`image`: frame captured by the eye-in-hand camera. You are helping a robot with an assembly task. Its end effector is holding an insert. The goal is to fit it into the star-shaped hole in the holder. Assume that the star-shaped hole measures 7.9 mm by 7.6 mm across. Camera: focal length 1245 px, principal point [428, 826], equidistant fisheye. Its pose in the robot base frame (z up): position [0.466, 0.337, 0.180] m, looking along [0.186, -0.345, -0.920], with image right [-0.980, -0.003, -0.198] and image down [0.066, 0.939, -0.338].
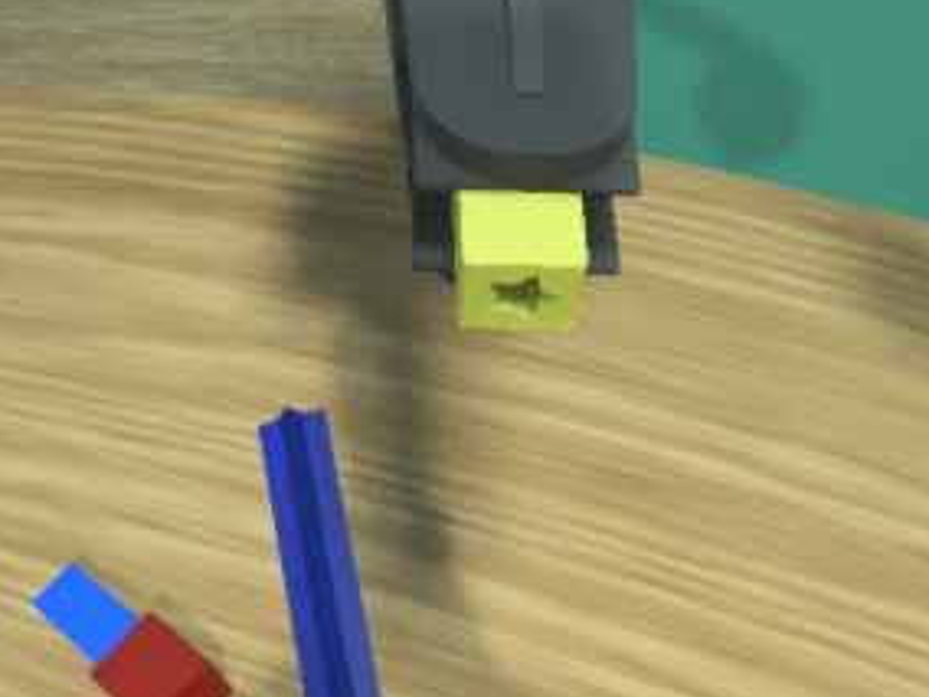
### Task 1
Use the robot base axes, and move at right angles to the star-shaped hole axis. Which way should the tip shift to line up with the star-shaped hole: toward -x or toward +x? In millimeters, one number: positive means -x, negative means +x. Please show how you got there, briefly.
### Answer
Move to the right ≈ 23.2 mm, along [-0.98, -0.02, -0.21]
Move further from the camera ≈ -15.2 mm, along [0.21, -0.13, -0.97]
x: 23.2 × -0.98 + -15.2 × 0.21 = -25.9 mm
Answer: 25.9
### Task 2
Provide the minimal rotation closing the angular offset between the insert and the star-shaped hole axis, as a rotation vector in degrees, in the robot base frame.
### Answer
[5, -1, -9]
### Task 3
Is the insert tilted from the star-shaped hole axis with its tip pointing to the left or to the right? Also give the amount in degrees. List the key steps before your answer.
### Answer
Tip at [293, 422]
30 mm back along its center line: [342, 685]
If it were straight, that would be at [287, 686]
The difference has a component of 54.1 px to the right
At about 10.13 px/mm, that's 54.1 / 10.13 = 5.3 mm
Its rear end leans asin(5.3 / 30) = 10° that way, so its tip points to the left
Answer: Left, 10°
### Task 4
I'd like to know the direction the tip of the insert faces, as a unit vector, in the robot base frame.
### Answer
[0.16, -0.96, 0.21]
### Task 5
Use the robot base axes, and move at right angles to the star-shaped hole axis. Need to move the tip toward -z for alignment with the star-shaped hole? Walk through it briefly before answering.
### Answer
Move to the right ≈ 23.2 mm, along [-0.98, -0.02, -0.21]
Move further from the camera ≈ -15.2 mm, along [0.21, -0.13, -0.97]
z: 23.2 × -0.21 + -15.2 × -0.97 = 9.9 mm
Answer: No
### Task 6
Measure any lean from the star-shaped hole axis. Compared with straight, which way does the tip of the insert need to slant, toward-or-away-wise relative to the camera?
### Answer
Away from the camera
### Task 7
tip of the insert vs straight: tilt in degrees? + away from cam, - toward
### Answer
-3°
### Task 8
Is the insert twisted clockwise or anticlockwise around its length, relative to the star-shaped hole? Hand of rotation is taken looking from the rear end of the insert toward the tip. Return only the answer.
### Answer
Anticlockwise
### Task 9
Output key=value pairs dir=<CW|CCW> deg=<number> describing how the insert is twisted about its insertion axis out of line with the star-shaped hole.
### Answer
dir=CCW deg=28
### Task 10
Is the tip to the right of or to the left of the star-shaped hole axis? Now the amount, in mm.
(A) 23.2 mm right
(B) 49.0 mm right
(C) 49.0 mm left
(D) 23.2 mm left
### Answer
D
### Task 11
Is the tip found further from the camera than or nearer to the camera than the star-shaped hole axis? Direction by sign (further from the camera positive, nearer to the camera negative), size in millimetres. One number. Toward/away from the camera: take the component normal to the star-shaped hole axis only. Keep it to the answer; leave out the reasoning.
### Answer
15.2
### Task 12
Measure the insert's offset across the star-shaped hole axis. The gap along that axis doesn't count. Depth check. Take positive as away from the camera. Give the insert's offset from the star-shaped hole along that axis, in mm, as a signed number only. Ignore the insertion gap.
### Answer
+15.2
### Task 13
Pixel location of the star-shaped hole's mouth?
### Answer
[520, 298]
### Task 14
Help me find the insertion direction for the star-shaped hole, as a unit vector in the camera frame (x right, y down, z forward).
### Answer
[-0.02, -0.98, 0.21]
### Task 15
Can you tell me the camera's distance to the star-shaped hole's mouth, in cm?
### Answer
12.5 cm
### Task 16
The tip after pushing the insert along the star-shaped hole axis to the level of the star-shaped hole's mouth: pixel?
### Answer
[295, 382]
